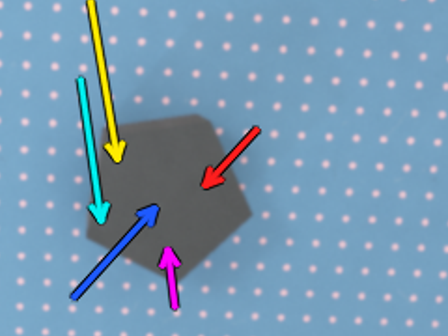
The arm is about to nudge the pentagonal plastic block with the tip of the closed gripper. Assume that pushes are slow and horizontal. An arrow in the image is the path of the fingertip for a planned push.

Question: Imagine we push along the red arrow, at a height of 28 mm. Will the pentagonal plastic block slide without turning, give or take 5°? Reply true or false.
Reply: false
